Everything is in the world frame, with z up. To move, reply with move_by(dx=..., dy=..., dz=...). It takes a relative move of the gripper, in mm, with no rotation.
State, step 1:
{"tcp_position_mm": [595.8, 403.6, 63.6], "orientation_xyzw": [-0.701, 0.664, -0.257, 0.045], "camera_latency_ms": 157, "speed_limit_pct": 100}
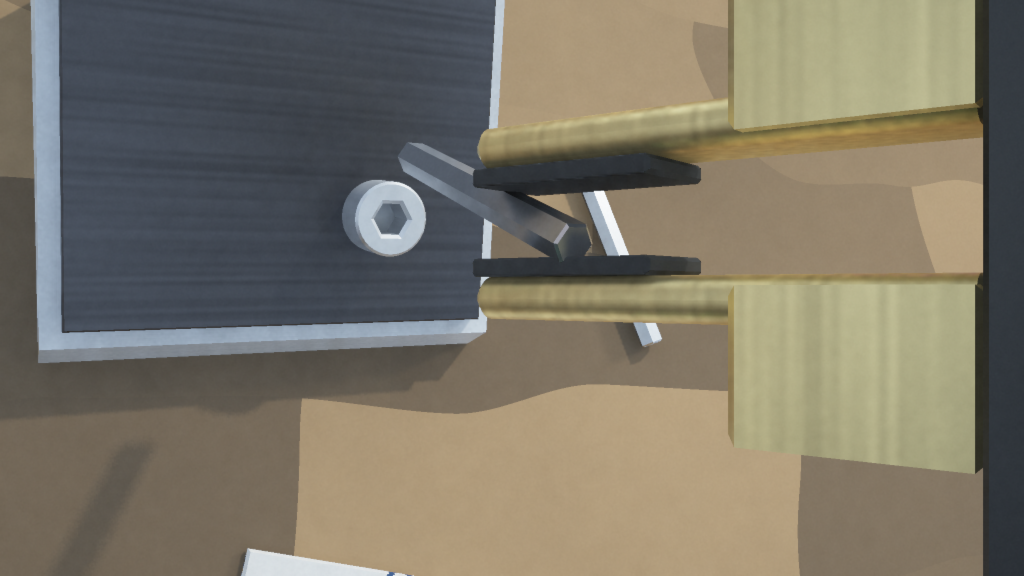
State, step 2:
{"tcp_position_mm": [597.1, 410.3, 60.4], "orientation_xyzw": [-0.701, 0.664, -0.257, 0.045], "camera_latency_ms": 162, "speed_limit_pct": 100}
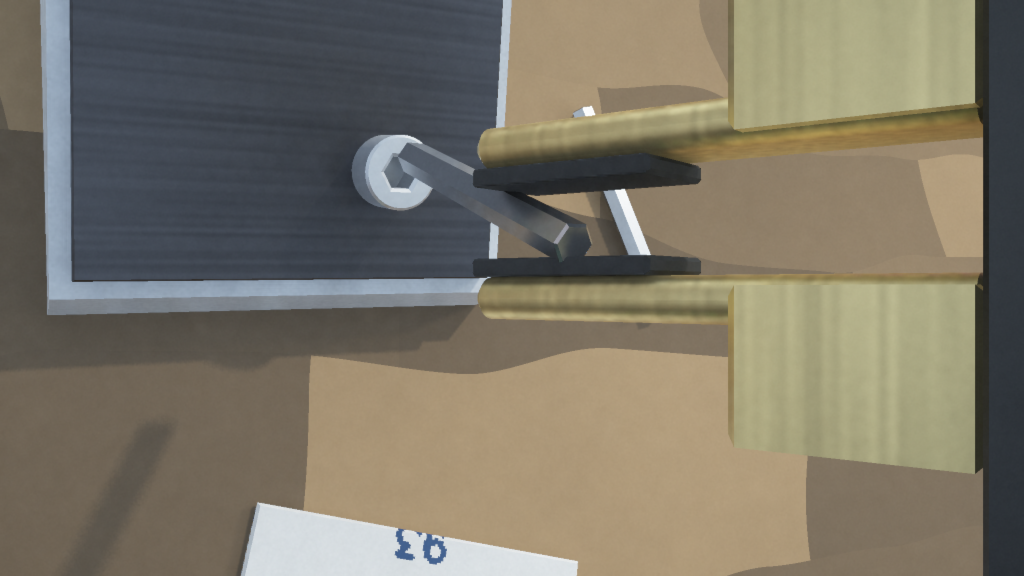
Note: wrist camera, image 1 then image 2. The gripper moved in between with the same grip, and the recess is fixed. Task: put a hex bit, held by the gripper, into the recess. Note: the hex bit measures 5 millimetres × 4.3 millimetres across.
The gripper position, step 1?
[595.8, 403.6, 63.6]
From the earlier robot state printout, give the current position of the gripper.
[597.1, 410.3, 60.4]
